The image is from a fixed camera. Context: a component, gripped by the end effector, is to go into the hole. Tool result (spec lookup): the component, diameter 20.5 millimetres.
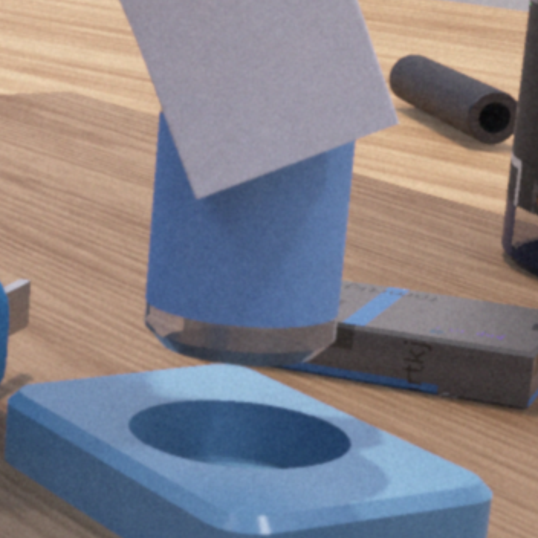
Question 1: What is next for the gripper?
It's lined up and straight, so push it straight in.
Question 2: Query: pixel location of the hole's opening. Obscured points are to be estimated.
[238, 432]
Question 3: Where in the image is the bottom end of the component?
[237, 346]
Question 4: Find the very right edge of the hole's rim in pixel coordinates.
[351, 443]
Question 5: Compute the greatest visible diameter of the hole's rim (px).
223 px
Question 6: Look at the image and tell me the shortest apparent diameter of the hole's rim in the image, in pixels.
66 px
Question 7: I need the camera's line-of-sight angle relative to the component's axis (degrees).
76°
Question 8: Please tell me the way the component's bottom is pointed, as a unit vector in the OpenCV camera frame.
[-0.04, 0.97, 0.25]
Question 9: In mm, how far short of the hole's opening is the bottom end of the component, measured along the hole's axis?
9.8 mm
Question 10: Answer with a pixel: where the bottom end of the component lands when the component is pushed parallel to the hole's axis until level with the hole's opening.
[230, 432]
